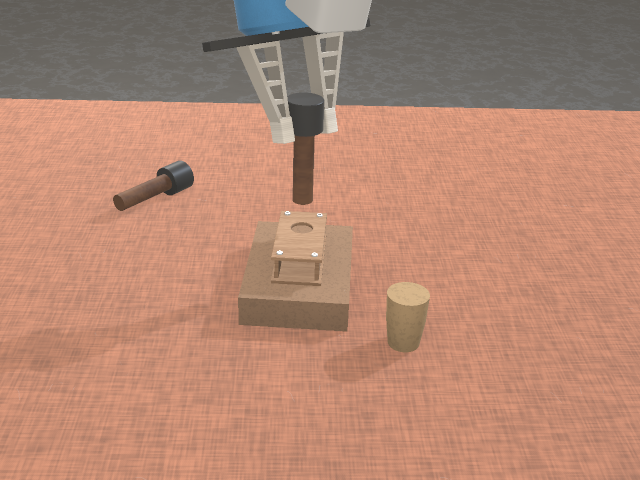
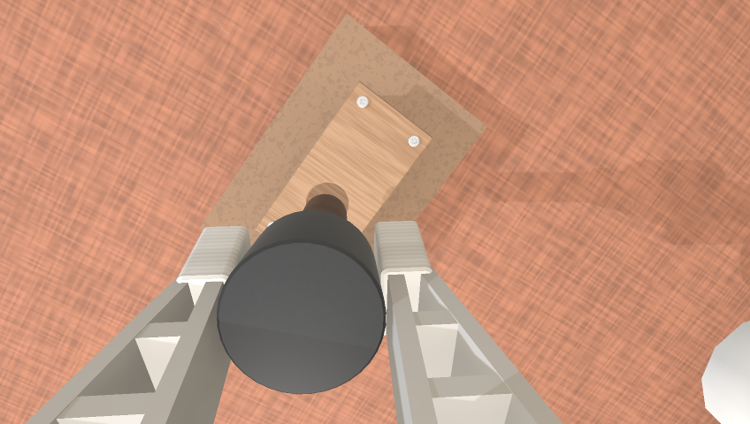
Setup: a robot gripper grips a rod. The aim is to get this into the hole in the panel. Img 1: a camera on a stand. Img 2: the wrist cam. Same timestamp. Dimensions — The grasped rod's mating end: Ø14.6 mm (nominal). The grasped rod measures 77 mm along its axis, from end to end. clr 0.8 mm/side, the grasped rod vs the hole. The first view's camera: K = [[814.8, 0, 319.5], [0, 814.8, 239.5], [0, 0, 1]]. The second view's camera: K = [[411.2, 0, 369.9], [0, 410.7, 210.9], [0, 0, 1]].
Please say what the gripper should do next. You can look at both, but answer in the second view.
It's lined up and straight, so push it straight in.
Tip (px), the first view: (302, 200)
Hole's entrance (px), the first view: (301, 227)
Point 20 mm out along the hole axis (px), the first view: (302, 203)
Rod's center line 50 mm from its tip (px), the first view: (304, 135)
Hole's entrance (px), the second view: (327, 203)
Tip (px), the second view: (325, 215)
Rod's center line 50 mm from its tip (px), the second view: (314, 264)
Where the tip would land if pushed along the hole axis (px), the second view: (327, 203)
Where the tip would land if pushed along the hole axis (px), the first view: (302, 227)
